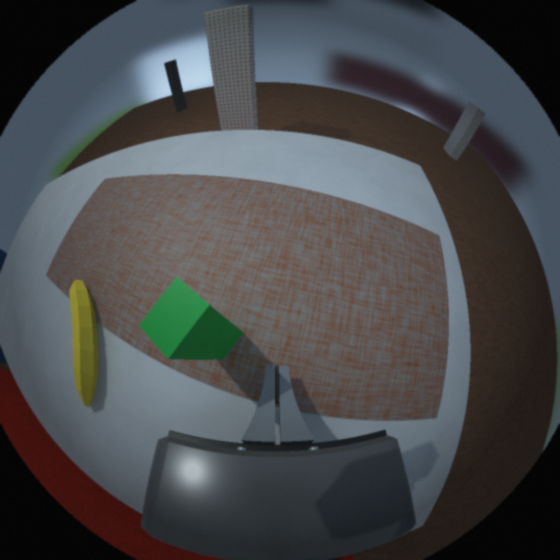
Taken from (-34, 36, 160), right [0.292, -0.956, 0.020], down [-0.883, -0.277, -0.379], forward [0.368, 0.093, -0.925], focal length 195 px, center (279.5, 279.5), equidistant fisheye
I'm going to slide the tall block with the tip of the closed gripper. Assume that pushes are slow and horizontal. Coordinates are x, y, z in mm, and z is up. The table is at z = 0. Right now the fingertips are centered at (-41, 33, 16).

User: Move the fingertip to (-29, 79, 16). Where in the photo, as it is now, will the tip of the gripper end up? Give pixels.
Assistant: (223, 332)

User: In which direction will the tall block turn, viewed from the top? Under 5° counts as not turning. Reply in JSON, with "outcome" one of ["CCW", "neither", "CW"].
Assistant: {"outcome": "CCW"}
